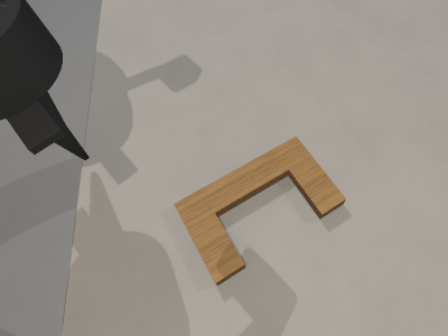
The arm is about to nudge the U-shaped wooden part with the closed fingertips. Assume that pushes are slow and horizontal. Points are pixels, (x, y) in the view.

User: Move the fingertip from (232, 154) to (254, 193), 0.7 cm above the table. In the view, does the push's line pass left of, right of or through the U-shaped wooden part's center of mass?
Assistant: Through it

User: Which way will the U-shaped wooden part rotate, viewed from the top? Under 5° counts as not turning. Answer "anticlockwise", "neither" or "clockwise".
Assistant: neither
